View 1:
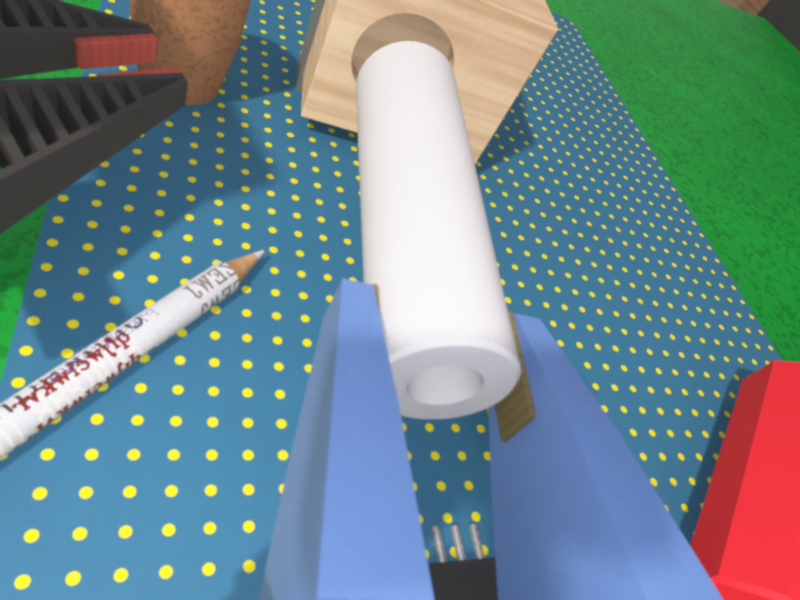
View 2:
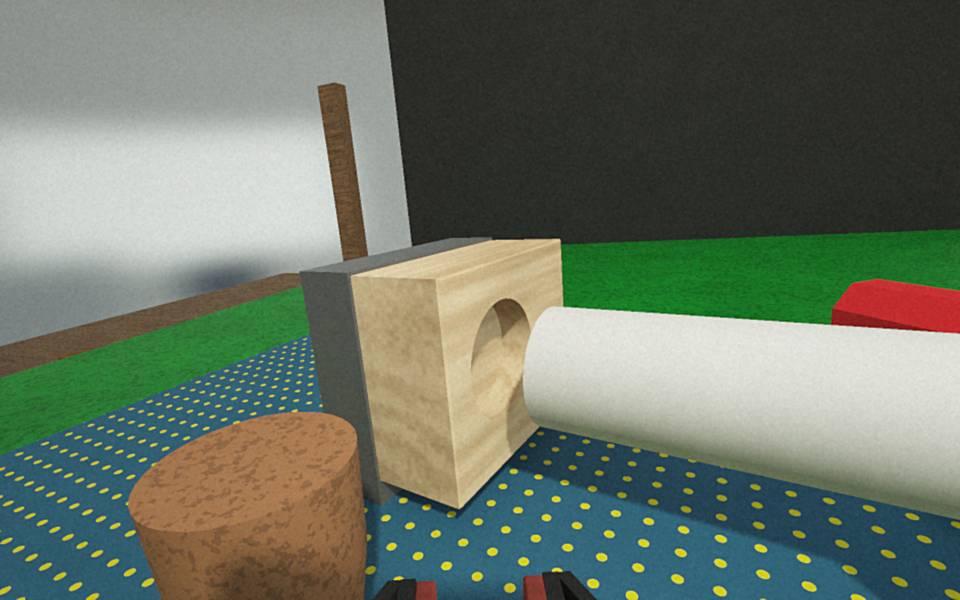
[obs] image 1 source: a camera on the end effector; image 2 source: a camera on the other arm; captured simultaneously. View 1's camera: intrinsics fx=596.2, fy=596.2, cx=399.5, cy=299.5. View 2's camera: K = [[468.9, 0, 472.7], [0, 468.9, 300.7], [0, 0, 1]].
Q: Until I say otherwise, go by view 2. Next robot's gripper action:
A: It's lined up and straight, so slide it straight in.
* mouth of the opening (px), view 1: x=402, y=64
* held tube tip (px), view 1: x=405, y=88
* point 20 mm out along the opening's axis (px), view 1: x=407, y=99
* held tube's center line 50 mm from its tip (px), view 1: x=419, y=196
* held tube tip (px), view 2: x=550, y=366
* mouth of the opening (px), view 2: x=504, y=358
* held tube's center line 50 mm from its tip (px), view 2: x=776, y=398
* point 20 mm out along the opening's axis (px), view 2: x=572, y=368
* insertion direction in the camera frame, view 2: [-0.83, -0.06, 0.55]
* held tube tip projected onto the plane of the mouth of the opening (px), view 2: x=504, y=359
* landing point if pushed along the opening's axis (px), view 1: x=402, y=64
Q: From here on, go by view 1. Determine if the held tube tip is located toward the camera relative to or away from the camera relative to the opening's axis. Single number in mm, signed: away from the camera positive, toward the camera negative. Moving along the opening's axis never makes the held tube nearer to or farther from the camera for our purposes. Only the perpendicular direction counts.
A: 0
